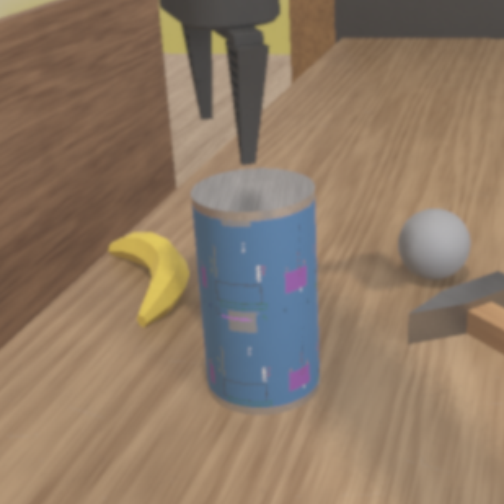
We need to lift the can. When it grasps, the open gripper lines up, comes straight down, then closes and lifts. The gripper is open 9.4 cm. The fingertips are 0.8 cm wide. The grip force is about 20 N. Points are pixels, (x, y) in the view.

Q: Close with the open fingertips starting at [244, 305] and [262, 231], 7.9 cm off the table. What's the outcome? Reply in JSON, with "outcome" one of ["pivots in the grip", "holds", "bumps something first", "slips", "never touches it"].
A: {"outcome": "holds"}
